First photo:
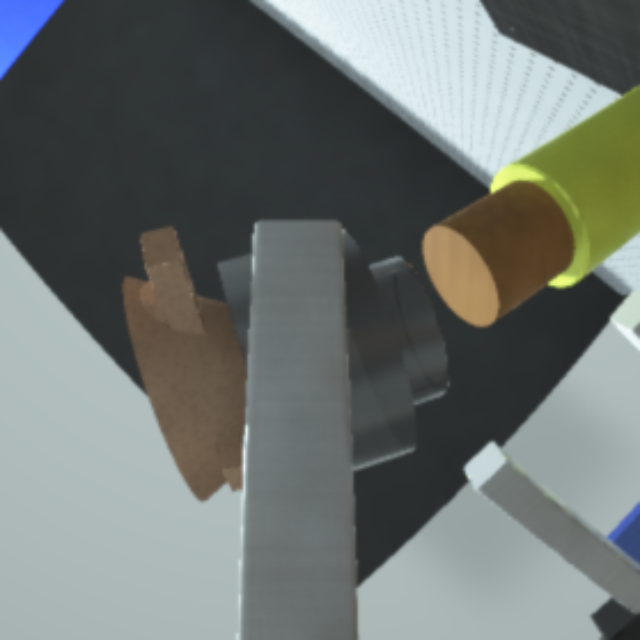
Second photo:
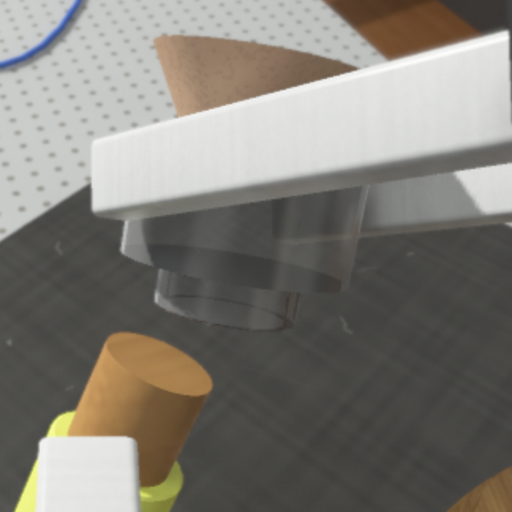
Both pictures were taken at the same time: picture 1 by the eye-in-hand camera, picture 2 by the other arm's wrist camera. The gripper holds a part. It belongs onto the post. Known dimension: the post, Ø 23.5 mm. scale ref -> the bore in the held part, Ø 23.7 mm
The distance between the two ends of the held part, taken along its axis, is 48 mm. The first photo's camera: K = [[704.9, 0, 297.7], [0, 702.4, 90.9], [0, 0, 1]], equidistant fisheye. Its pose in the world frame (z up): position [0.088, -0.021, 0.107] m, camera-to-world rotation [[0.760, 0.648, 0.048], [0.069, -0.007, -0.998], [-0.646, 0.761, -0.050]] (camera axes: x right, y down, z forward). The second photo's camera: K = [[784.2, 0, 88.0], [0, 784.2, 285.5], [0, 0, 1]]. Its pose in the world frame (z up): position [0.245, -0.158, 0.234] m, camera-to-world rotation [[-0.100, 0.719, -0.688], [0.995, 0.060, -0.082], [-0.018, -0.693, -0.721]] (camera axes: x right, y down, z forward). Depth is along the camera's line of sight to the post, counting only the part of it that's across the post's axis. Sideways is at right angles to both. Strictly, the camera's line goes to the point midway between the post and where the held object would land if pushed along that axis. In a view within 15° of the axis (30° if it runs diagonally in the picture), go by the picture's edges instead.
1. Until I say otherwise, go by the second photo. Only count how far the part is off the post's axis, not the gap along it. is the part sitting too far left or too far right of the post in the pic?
too far right
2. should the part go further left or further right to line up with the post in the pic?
further left
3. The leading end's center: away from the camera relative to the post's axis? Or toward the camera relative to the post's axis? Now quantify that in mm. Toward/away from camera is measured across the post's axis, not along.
0.1 mm toward
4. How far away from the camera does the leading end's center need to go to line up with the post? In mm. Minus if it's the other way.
0.1
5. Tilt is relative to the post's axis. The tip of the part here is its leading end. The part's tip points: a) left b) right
b
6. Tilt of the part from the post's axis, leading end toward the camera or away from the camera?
toward
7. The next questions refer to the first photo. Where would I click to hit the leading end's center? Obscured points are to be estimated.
(419, 326)
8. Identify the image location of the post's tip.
(459, 277)
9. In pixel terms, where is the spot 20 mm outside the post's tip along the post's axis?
(380, 324)
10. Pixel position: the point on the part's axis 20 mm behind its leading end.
(316, 358)
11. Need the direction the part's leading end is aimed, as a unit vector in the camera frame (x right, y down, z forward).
[0.96, -0.24, 0.16]
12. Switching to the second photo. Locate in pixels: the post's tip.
(159, 362)
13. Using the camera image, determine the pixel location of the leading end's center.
(223, 311)
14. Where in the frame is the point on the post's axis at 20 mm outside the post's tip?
(199, 277)
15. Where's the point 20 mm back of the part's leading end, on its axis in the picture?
(241, 211)
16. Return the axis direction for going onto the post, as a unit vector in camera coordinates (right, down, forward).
[-0.36, 0.87, 0.33]
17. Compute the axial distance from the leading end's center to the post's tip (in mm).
15.7
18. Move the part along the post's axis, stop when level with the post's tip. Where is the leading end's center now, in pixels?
(191, 378)
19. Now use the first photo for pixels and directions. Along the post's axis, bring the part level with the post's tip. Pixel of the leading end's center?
(481, 286)
